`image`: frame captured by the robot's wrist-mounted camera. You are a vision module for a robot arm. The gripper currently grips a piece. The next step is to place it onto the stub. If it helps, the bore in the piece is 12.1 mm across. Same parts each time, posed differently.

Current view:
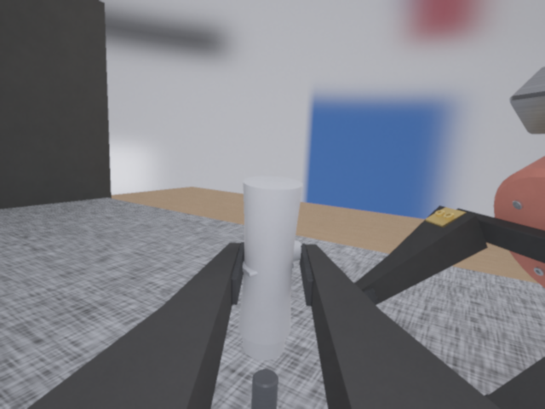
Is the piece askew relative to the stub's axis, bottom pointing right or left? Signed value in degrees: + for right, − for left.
0

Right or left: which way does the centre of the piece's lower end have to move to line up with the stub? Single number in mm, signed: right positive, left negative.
1.5

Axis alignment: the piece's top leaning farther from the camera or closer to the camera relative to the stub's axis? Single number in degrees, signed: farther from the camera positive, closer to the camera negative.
-7
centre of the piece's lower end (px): (263, 345)
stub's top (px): (265, 376)

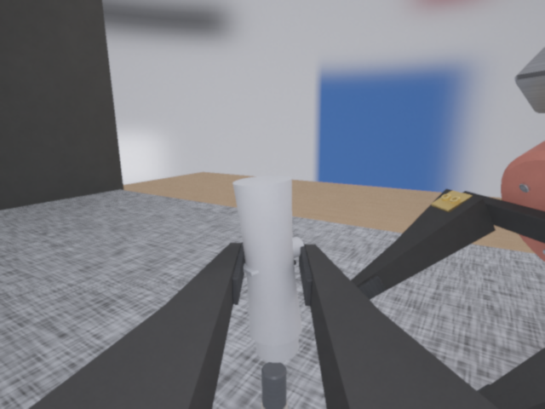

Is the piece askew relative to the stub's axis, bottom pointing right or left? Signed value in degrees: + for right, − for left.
4

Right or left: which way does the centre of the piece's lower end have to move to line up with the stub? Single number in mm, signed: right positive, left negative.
-1.6

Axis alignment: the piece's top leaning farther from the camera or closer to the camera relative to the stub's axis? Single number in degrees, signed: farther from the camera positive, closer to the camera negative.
0
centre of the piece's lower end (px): (277, 348)
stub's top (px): (273, 368)

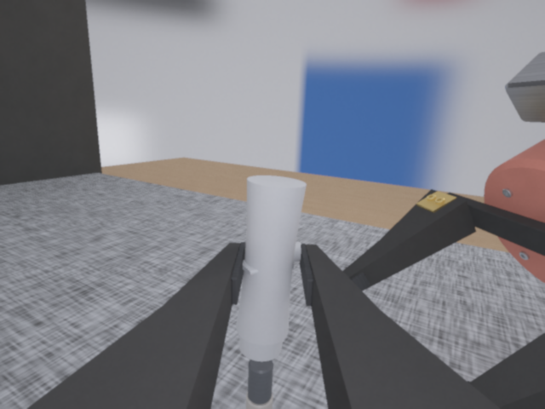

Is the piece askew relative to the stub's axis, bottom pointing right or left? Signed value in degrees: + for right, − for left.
-3

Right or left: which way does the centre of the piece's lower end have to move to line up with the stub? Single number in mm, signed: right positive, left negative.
0.5

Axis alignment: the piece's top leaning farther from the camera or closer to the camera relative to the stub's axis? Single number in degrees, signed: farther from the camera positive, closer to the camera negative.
0
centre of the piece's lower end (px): (260, 346)
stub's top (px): (260, 362)
